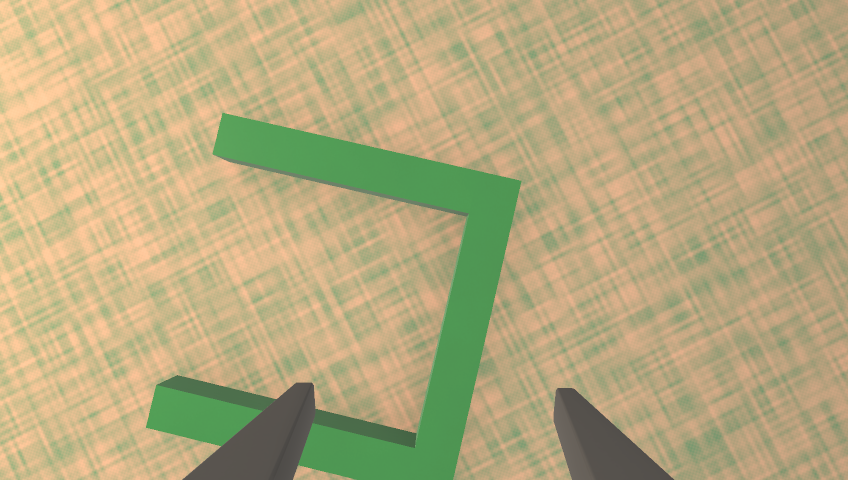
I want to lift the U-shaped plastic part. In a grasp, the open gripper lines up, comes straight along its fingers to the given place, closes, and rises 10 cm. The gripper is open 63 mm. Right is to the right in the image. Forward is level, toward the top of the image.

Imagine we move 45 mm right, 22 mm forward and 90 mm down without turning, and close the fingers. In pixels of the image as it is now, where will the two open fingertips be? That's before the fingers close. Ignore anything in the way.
(466, 292) and (612, 294)

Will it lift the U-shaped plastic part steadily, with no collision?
No.
